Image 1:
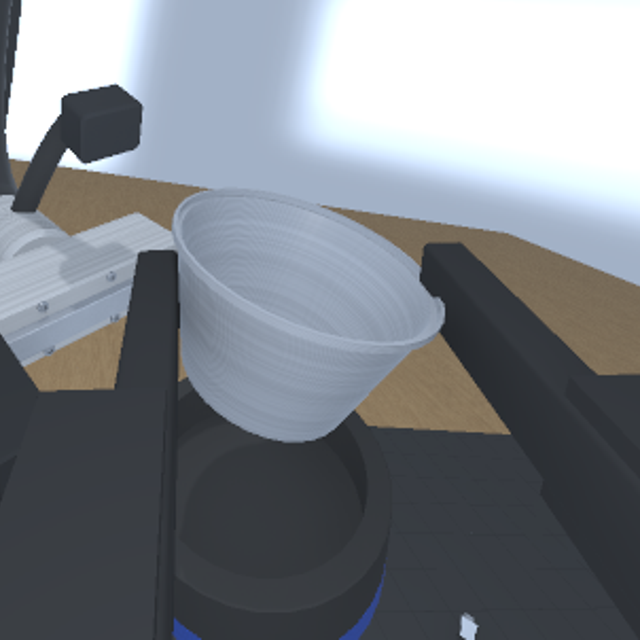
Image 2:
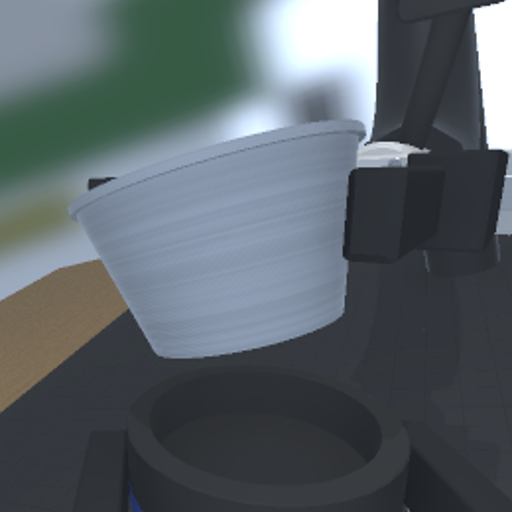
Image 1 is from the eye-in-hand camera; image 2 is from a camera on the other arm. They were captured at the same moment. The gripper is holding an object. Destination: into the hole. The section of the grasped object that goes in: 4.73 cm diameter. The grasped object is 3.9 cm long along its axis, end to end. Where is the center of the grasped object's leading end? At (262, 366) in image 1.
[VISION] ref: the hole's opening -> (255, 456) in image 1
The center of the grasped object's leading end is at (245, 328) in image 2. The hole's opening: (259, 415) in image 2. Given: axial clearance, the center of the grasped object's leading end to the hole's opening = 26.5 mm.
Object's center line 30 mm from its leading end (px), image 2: (217, 211)
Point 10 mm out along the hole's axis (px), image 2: (260, 382)
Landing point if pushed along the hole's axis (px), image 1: (260, 438)
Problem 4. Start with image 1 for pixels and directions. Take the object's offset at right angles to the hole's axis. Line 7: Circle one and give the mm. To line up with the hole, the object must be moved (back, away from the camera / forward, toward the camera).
Forward, toward the camera, 6 mm
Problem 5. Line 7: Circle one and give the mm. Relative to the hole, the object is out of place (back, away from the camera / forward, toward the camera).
Back, away from the camera, 6 mm
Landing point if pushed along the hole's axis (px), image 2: (242, 421)
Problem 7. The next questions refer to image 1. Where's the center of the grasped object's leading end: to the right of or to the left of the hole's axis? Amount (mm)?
Right, 1 mm
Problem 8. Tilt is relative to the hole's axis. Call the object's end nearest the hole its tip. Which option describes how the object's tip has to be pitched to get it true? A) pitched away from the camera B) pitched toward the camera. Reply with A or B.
A
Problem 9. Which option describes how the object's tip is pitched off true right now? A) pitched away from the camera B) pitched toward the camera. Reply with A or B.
B
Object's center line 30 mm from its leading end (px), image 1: (294, 276)
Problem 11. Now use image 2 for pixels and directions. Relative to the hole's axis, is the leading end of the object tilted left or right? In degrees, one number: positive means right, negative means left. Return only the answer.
14
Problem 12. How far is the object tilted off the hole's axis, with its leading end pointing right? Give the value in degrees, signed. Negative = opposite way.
14
